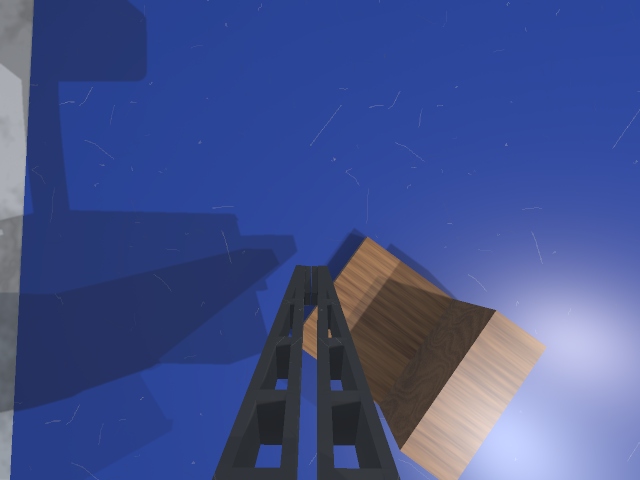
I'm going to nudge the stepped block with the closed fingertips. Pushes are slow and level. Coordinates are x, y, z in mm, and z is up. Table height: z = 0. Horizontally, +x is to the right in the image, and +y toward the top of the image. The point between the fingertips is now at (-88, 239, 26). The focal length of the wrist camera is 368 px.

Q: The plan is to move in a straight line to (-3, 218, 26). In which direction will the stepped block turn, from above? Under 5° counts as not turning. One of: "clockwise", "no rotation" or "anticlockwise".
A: clockwise

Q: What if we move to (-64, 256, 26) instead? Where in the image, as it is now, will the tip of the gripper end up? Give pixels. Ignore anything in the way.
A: (366, 232)

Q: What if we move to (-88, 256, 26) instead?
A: (311, 231)

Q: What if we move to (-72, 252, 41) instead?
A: (352, 241)
